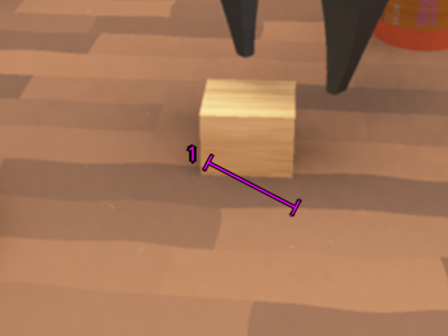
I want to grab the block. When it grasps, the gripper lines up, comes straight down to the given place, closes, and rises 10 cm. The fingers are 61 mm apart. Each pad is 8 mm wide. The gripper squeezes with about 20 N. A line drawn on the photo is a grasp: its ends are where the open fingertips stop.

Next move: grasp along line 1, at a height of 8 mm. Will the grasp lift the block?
No
